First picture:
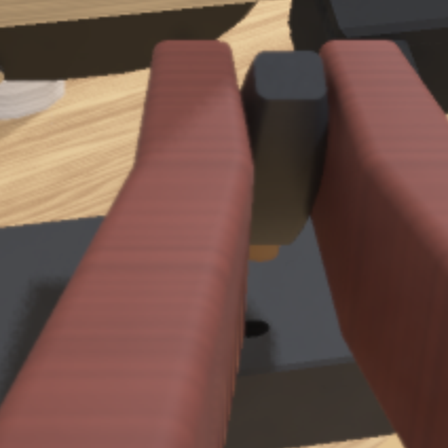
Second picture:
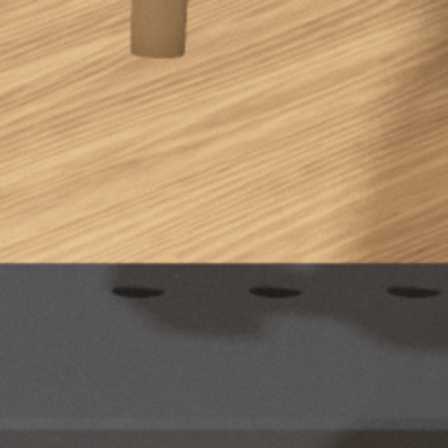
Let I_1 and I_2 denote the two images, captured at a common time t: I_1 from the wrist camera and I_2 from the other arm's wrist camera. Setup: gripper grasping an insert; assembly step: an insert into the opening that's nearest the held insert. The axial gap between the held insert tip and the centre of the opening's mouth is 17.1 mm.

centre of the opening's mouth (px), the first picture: (251, 328)
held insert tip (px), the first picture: (259, 254)
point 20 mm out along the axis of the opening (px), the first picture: (268, 230)
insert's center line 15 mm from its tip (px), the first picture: (274, 165)
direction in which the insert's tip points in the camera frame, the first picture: [0.00, 0.64, 0.77]
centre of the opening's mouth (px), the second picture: (138, 291)
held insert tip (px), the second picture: (157, 54)
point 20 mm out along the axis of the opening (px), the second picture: (147, 11)
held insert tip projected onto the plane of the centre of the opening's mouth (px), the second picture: (148, 285)
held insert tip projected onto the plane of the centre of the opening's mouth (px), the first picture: (245, 336)

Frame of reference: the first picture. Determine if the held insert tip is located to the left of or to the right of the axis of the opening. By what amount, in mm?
0.5 mm left

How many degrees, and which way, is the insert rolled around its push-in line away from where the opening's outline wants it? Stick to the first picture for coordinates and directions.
7.9° clockwise.

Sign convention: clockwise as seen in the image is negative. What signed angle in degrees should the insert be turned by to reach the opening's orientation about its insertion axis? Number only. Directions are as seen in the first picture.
7.9

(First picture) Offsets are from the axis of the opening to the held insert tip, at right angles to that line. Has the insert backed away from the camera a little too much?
No

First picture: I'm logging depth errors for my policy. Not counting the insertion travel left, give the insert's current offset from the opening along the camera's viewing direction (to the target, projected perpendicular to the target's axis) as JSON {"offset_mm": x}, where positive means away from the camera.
{"offset_mm": -1.1}

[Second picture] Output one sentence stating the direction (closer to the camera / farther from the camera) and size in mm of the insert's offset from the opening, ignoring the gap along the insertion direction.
The insert is 0.9 mm farther from the camera.

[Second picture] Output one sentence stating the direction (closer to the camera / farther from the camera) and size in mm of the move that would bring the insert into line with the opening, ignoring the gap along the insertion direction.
Move it 0.9 mm closer to the camera.
